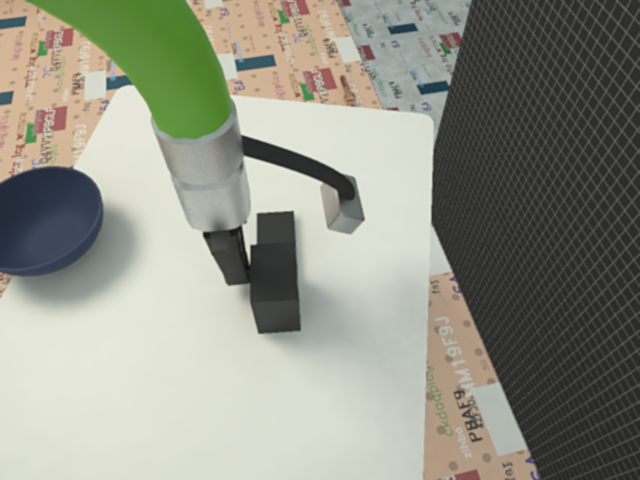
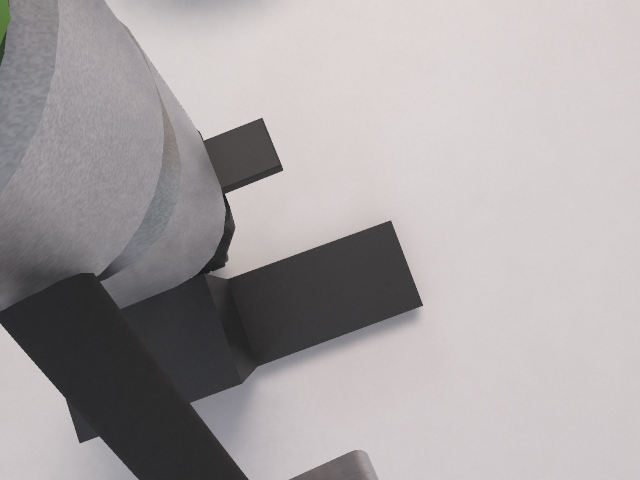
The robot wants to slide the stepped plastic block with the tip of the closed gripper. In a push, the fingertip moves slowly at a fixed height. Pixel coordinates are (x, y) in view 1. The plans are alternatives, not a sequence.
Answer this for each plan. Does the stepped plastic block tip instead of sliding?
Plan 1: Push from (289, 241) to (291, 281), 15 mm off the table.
No
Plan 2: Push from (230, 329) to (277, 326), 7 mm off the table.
No
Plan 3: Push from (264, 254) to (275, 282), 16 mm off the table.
No
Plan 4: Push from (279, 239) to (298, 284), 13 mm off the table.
No
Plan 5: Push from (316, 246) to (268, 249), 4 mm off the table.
No
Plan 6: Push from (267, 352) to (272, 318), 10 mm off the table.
No
